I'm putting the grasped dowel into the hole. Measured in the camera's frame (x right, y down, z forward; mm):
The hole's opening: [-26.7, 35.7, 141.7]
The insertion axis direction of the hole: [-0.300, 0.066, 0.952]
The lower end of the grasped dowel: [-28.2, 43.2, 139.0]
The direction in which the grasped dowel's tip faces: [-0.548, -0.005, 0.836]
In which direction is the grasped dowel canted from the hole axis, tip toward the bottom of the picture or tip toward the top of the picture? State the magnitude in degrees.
up, 4°

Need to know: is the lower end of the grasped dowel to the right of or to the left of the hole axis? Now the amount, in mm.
left, 2.1 mm

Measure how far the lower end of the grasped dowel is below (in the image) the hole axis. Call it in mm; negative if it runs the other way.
+7.7

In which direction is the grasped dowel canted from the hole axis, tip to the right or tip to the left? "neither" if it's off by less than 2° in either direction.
left
